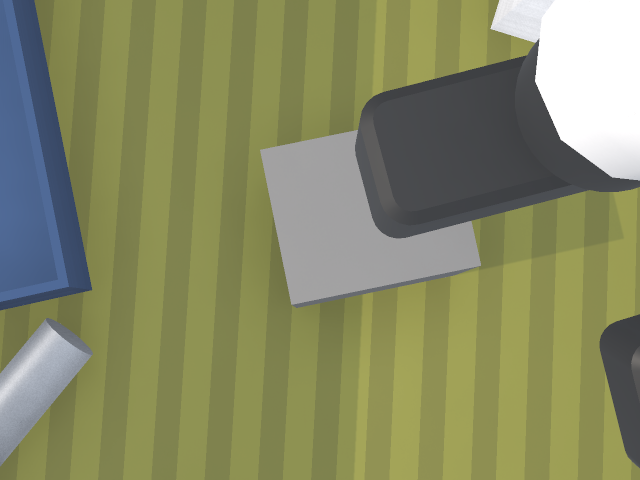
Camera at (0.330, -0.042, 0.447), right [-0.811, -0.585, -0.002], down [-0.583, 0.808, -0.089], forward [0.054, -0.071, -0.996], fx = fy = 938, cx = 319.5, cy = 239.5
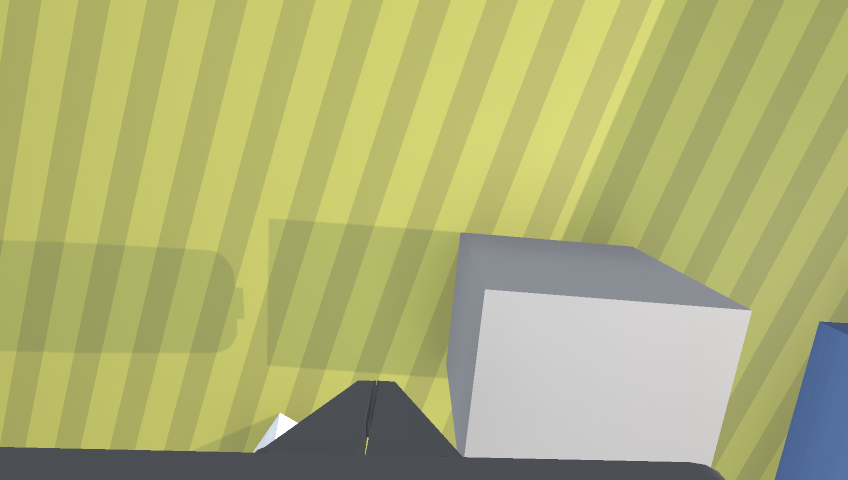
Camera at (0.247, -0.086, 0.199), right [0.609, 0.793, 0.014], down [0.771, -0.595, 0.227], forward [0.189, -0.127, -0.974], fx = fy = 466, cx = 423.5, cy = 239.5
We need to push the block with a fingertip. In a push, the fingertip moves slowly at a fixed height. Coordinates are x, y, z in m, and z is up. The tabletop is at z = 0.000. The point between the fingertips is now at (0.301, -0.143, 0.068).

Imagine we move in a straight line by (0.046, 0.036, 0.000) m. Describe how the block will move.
It slides, and turns counterclockwise by about 20° (seen from above).

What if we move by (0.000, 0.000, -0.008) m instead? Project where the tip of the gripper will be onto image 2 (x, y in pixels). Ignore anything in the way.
(378, 373)

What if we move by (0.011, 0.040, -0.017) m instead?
(493, 317)

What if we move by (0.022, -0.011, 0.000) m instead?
(391, 454)

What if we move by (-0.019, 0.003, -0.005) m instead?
(348, 329)

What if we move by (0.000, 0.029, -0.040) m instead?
(444, 290)

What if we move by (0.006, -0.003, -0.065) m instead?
(391, 324)

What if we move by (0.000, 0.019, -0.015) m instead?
(425, 331)
